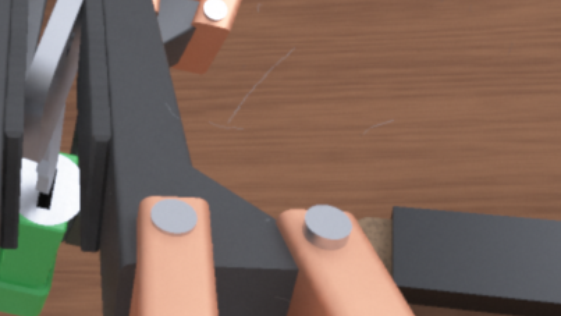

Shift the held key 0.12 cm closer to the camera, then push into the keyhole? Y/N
No. That move goes the wrong way. Swing the held key's back end 5° right, pivoting on its tip. Roll it 9° counterclockwise, as seen from its back end. Move the held key 0.12 cm farther from the camera. Then push it straight in.
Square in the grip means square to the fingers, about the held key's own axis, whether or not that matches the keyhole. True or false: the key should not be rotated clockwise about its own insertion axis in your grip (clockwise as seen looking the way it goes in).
True
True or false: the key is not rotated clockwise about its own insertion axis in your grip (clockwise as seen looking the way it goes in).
False
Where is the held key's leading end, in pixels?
[44, 186]
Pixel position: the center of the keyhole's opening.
[47, 187]
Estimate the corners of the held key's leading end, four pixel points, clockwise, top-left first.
[41, 178], [52, 182], [48, 194], [36, 190]
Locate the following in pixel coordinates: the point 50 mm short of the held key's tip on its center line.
[60, 33]
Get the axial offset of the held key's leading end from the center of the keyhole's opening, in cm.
0.29 cm
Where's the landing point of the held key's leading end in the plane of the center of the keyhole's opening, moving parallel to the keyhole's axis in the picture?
[42, 192]
